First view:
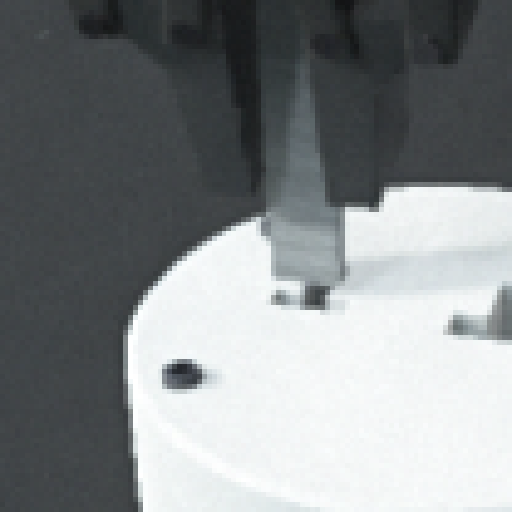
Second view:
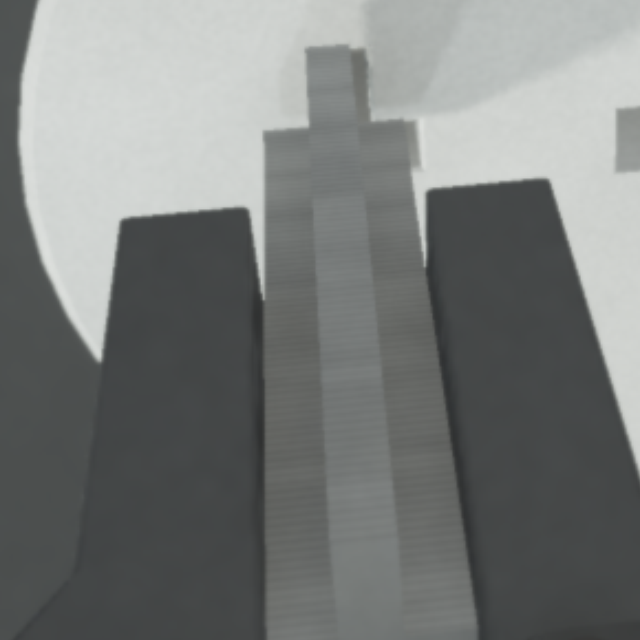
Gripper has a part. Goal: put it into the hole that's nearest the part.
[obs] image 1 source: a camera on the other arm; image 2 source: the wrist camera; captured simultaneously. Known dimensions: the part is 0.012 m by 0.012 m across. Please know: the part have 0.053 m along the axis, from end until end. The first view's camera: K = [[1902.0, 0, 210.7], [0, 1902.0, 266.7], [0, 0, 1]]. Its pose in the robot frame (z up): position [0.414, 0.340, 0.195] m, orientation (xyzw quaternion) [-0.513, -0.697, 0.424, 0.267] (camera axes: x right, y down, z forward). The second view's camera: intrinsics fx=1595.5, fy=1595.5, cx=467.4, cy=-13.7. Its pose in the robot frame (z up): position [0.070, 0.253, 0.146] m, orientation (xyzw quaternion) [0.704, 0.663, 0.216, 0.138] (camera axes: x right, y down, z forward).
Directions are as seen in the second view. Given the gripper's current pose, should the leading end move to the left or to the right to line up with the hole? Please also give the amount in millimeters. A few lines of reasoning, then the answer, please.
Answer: Leading end at (332, 106), hole at (344, 115)
Gap along the axis ≈ 2.9 mm
Pushed straight in, it lands at (330, 87)
Its miss has a component of 11.7 px to the left
Scale that way ≈ 11.55 px/mm
Offset = 11.7 / 11.55 = 1.0 mm
=> right, 1.0 mm
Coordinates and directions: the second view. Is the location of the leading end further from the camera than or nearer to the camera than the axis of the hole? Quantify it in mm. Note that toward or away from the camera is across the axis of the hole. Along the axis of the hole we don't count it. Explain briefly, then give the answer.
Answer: The second view: leading end at (332, 106), hole at (344, 115)
The first view: leading end at (315, 265), hole at (317, 289)
Let g be the gap along the axis, d the offset away from the second view's camera, and s the offset to the right in the second view
s ≈ -1.0 mm
In the second view it looks -0.9 mm out along the axis: 0.55 g + 0.83 d + 0.01 s = -0.9
In the first view it looks 4.1 mm out along the axis: 0.86 g - 0.49 d - 0.15 s = 4.1
Solving: g = 2.9 mm, d = -3.0 mm
=> nearer, 3.0 mm
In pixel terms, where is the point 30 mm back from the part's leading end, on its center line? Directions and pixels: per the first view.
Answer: (308, 106)
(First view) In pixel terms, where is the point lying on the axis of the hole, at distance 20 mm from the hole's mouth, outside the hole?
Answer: (312, 185)
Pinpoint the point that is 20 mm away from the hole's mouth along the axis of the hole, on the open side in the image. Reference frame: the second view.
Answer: (359, 258)
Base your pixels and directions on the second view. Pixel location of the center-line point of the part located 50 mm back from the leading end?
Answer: (367, 576)
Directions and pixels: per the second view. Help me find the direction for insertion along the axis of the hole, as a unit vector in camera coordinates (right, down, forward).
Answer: [-0.12, -0.48, 0.87]
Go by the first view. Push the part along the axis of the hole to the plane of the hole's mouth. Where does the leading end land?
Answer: (316, 280)
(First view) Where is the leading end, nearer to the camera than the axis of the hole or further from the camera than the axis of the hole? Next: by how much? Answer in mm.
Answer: further, 3.1 mm
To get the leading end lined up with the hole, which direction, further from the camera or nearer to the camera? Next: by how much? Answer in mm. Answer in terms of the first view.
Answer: nearer, 3.1 mm
